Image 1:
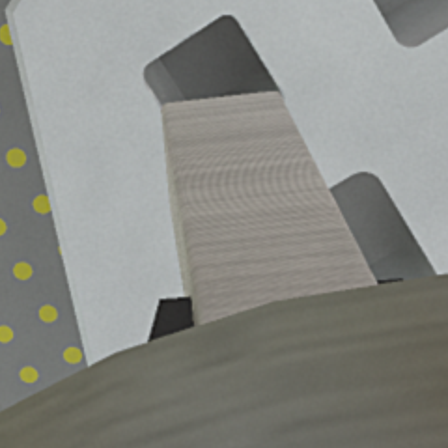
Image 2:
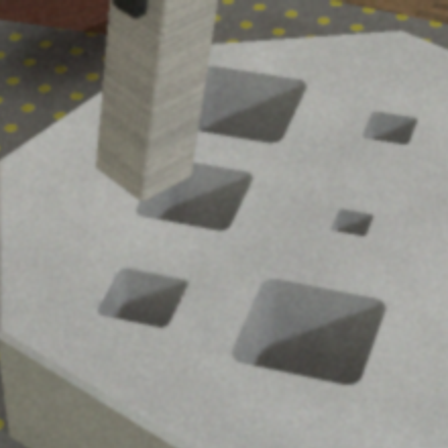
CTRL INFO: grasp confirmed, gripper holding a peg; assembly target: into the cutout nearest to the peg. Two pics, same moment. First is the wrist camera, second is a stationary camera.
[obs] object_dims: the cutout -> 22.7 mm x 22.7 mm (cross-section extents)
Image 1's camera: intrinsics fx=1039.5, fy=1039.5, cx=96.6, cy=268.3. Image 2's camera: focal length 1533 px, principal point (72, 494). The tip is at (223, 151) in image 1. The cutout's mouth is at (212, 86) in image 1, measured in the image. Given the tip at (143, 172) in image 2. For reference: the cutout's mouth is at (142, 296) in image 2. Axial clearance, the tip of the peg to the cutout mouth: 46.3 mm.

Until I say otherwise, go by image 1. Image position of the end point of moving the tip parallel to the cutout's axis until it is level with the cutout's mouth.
(216, 91)
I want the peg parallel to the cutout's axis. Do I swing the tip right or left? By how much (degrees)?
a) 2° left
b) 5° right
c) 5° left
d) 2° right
b
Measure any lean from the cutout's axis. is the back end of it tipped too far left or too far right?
right
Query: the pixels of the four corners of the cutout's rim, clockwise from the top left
(138, 70), (230, 9), (287, 101), (195, 158)
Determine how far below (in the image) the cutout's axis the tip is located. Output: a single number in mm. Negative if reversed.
1
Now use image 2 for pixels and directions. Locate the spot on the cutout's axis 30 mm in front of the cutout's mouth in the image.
(140, 217)
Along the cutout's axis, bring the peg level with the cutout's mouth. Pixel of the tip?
(147, 297)
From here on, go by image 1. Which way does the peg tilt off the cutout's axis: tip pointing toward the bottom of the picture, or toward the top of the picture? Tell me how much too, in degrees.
up, 5°
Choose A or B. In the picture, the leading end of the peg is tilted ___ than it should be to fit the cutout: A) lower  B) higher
B
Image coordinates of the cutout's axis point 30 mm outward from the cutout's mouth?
(216, 121)
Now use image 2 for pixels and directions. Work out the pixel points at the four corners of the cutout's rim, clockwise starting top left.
(120, 265), (189, 279), (166, 327), (95, 312)
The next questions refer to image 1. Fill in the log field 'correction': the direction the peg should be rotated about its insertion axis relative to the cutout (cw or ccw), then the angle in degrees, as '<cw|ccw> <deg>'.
ccw 28
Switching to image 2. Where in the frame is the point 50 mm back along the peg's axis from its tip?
(162, 17)
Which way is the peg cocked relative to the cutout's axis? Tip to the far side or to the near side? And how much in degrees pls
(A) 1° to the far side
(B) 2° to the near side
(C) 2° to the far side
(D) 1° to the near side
C
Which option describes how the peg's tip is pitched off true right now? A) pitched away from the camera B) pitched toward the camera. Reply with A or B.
A
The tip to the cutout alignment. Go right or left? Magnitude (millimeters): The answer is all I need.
left, 1 mm
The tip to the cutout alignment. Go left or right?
left
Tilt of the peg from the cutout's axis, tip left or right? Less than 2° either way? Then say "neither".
left
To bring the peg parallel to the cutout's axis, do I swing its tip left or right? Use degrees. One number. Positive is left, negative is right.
-7
